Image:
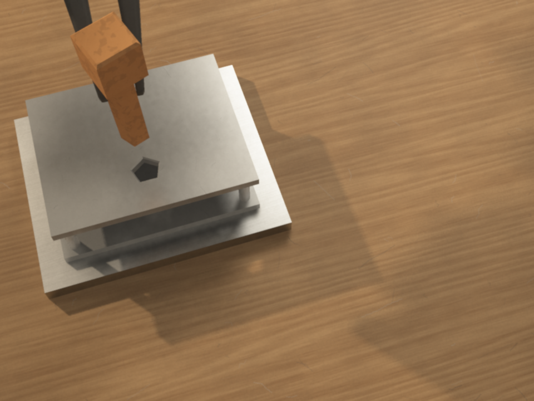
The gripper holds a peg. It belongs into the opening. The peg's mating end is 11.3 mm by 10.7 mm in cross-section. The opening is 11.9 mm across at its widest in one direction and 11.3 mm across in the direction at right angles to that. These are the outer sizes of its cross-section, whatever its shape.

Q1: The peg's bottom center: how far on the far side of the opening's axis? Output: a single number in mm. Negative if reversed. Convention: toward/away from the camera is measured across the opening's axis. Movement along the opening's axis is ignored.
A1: 1.7
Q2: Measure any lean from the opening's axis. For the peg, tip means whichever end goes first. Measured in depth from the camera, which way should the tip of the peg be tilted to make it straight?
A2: Toward the camera
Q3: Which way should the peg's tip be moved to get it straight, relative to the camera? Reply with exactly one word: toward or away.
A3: toward
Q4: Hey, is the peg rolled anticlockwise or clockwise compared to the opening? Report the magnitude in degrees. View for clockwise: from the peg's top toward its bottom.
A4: 19 deg anticlockwise
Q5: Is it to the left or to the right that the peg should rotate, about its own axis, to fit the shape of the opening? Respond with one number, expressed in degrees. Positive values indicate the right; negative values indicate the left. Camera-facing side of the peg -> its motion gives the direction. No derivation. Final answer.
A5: -19
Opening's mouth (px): (146, 169)
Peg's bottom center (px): (135, 133)
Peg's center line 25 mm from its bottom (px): (124, 99)
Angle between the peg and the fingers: 72 deg
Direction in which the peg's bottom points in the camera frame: [0.00, 0.41, 0.91]
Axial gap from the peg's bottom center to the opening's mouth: 24.2 mm
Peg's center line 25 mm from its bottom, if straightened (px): (124, 94)
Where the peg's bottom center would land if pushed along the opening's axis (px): (145, 166)
